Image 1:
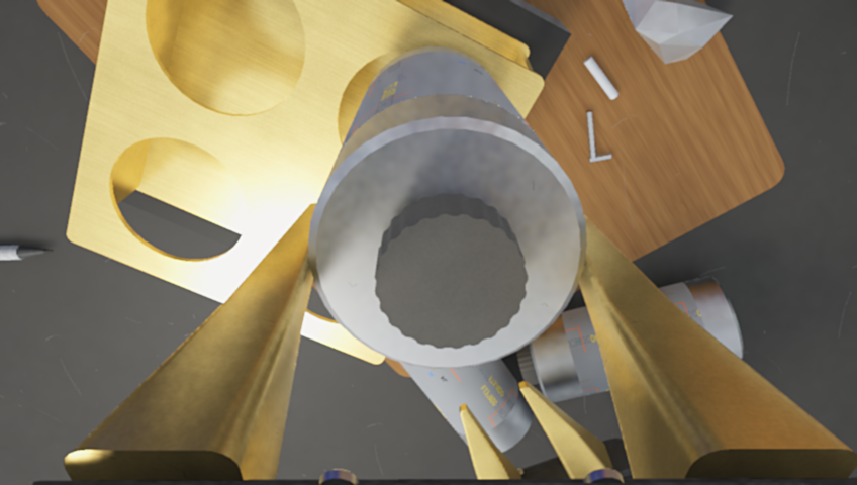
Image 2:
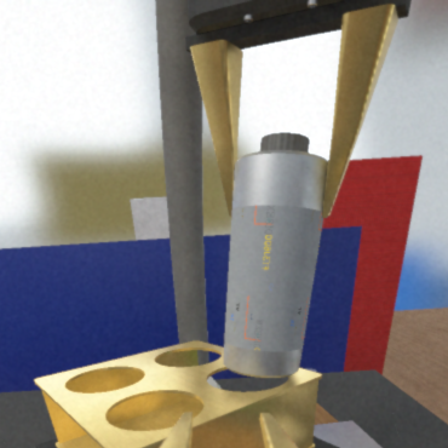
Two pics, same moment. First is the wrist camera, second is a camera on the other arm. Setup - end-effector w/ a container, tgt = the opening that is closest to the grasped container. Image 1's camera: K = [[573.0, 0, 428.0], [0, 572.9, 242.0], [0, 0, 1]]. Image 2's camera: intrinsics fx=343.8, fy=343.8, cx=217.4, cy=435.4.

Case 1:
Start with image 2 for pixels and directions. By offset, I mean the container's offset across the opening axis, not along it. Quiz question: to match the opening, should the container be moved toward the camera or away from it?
Toward it

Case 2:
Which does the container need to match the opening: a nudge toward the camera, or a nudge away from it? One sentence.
It needs a nudge toward the camera.

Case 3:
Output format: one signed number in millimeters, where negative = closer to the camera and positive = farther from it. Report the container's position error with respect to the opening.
2

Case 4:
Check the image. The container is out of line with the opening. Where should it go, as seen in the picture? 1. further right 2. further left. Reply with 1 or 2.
2

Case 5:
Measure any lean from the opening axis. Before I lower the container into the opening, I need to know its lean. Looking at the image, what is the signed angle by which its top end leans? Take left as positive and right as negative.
-6°

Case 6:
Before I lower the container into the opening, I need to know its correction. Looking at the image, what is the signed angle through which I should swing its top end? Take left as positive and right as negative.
6°

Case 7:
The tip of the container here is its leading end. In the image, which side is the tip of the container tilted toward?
Left

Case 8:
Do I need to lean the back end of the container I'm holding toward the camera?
Yes.
